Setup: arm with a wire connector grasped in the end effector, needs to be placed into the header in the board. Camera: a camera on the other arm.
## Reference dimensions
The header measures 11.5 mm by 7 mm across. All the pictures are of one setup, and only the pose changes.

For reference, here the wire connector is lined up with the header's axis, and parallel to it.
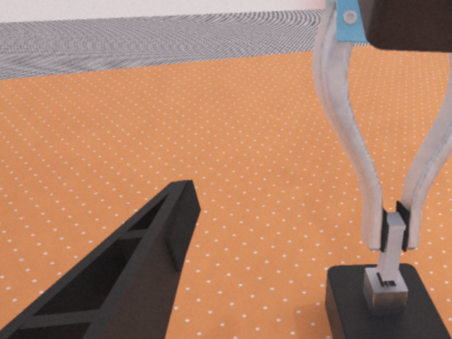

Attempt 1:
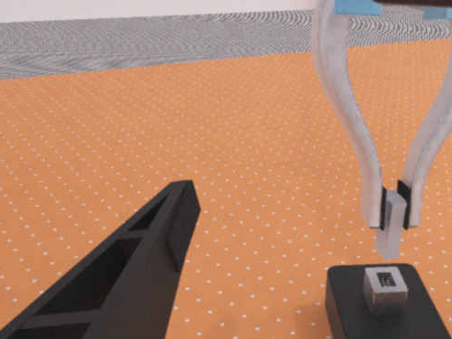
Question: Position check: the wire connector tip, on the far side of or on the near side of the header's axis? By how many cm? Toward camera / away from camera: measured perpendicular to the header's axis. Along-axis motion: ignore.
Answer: 0.32 cm to the far side
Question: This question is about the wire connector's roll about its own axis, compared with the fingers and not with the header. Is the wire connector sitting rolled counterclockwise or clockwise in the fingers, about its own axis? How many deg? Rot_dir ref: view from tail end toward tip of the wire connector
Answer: 13° counterclockwise
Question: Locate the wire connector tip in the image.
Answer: [386, 253]
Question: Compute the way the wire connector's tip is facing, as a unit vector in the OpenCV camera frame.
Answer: [-0.09, 0.86, 0.50]

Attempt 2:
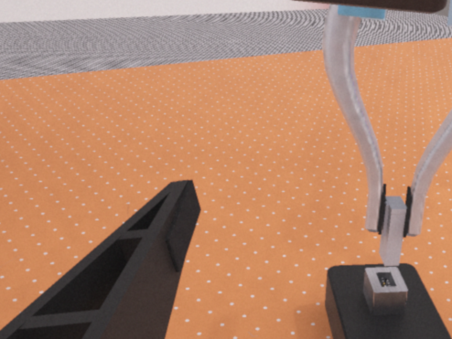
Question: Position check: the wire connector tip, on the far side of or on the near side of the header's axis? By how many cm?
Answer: 0.00 cm
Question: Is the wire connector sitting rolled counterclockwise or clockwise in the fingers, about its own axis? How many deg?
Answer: 16° counterclockwise
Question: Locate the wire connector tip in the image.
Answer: [388, 259]
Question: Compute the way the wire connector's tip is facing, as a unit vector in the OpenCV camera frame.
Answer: [-0.08, 0.87, 0.49]

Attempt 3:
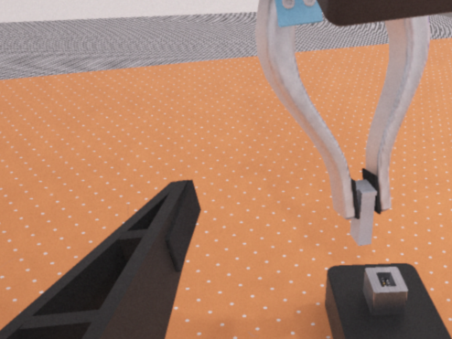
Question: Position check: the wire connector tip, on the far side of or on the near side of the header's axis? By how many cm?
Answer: 1.89 cm to the far side
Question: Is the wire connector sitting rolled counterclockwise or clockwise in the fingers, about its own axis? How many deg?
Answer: 0°
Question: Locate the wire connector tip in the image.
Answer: [360, 239]
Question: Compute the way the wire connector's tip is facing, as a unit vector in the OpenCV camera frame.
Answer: [-0.05, 0.85, 0.53]

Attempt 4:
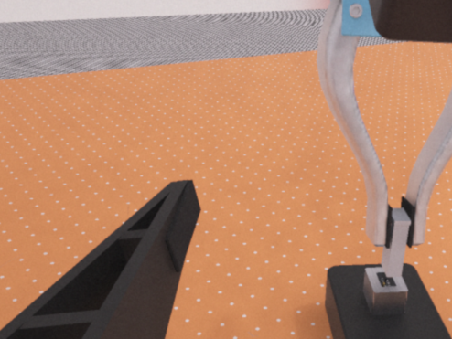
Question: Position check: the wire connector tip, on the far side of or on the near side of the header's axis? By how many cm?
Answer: 0.02 cm to the near side
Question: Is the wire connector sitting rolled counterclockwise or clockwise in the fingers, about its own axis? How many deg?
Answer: 0°
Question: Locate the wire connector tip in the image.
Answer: [390, 270]
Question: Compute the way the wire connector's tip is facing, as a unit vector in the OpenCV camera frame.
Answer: [-0.09, 0.88, 0.48]

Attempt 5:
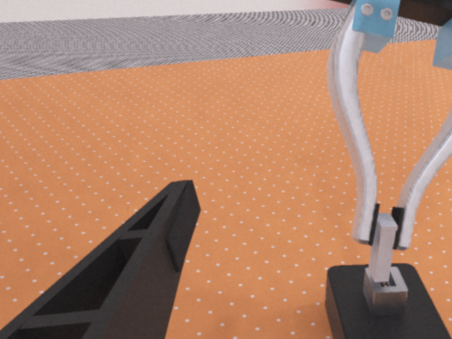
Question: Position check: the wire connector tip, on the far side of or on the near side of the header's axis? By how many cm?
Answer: 0.16 cm to the near side
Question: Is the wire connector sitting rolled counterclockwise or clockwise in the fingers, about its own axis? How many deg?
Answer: 9° counterclockwise
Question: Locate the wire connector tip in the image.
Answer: [378, 275]
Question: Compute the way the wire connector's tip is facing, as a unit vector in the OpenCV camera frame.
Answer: [-0.09, 0.87, 0.48]

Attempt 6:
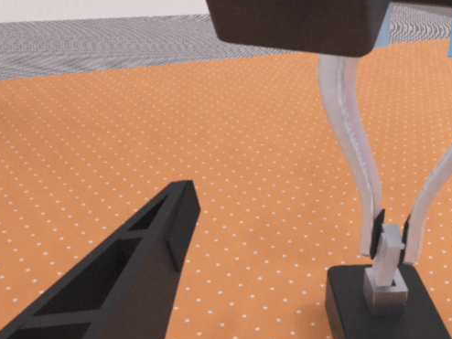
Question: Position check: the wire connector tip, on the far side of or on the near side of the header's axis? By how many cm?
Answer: 0.13 cm to the near side
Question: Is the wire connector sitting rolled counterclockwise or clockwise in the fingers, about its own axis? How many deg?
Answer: 25° counterclockwise
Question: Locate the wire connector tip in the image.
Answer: [381, 276]
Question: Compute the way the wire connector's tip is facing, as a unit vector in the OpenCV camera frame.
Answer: [-0.14, 0.67, 0.73]

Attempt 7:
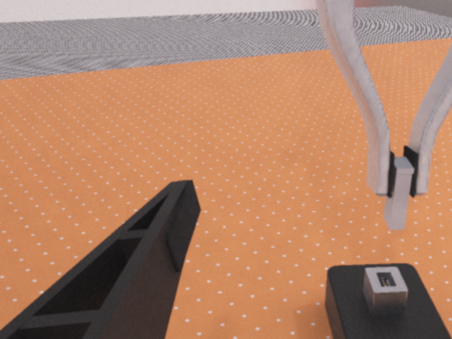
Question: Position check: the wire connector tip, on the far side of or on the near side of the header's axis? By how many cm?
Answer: 0.02 cm to the far side
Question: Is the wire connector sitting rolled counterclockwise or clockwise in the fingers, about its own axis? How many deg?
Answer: 0°
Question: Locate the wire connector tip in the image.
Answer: [393, 224]
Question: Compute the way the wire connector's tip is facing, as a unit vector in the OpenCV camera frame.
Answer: [-0.08, 0.87, 0.49]
